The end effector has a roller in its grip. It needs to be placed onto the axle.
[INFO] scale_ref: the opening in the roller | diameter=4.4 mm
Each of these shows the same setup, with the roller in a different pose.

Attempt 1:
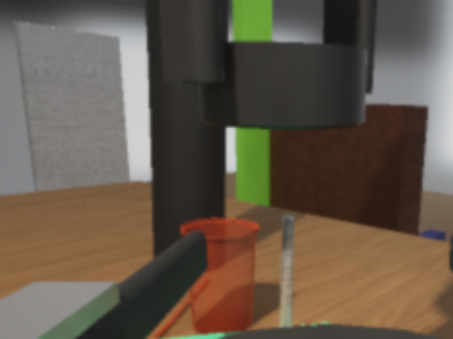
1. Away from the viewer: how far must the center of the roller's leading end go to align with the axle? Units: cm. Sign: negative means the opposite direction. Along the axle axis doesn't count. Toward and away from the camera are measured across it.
-0.1
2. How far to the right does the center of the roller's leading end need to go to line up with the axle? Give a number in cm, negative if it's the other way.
0.1
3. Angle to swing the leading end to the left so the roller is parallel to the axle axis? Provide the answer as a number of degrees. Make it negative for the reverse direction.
1
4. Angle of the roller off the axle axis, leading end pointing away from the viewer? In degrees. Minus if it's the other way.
3

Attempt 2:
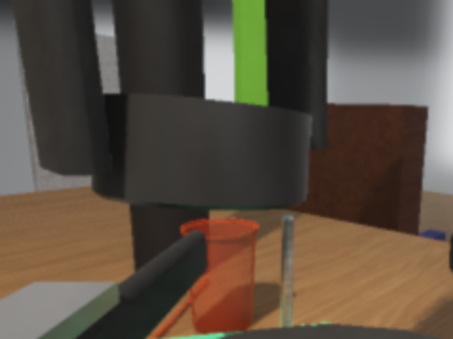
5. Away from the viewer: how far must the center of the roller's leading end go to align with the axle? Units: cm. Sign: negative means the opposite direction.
2.3
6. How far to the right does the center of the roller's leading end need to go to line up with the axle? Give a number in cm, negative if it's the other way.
1.8
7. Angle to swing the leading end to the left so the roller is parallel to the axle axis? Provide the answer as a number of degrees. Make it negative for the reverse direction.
-3
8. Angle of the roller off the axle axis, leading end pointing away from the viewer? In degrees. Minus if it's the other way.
-4

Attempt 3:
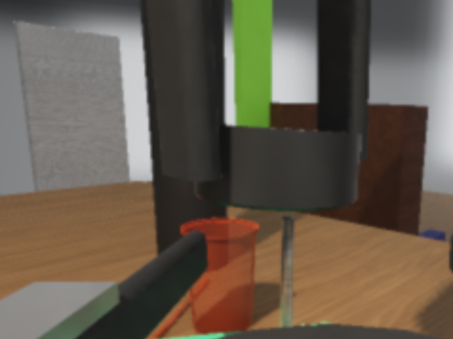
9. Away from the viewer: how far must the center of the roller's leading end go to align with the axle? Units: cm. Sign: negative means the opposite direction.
0.1
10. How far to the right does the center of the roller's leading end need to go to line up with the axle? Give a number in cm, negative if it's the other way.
0.3
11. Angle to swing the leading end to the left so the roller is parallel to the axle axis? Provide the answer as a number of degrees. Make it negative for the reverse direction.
-2
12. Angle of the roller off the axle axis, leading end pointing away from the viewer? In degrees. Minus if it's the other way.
-2

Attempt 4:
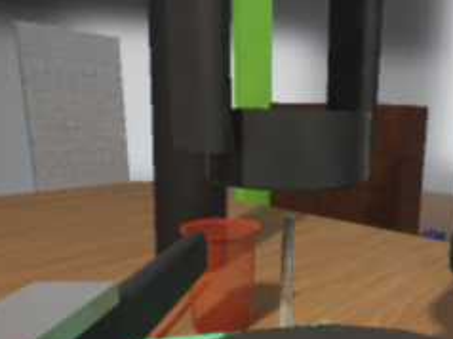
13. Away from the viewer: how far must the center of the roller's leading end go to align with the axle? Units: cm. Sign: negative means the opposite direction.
0.0
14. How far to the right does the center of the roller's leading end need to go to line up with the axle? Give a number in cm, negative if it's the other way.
0.0
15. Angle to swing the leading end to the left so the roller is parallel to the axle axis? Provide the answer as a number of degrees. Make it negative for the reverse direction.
0
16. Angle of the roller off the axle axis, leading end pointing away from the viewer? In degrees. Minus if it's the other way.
0

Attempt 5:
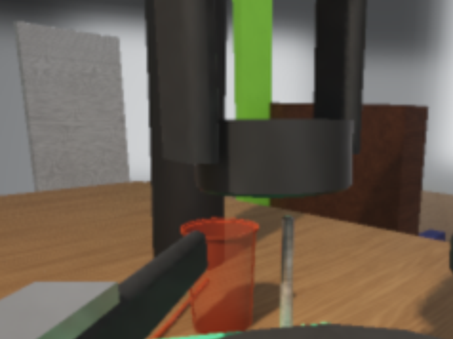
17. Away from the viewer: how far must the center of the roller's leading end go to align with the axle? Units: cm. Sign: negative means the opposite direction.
-0.4
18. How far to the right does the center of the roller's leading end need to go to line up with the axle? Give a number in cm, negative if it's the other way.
0.3
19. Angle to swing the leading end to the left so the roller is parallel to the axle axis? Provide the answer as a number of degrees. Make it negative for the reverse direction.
1
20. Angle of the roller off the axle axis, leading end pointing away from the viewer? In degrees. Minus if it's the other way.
-2

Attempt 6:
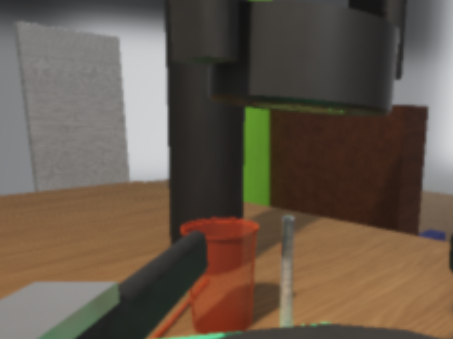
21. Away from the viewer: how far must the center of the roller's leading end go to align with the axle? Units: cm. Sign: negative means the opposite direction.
1.0
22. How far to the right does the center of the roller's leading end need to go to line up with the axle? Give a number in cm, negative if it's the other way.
-0.3
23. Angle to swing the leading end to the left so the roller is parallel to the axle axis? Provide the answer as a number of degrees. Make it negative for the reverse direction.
-3
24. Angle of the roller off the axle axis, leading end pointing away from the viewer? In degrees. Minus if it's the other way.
-3

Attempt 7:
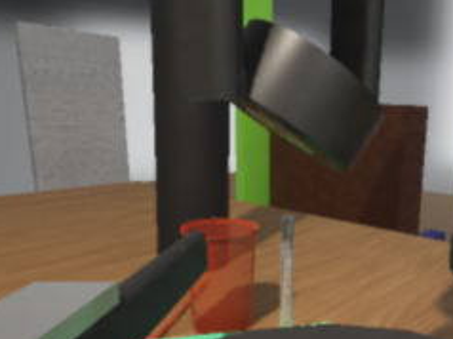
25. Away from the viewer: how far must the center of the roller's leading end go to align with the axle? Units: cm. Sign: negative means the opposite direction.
-0.2
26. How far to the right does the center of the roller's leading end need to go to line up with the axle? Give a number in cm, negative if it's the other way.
0.2
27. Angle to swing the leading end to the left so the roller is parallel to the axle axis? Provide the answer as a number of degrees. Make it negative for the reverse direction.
-32
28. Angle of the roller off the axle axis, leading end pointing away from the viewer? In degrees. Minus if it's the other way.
-9
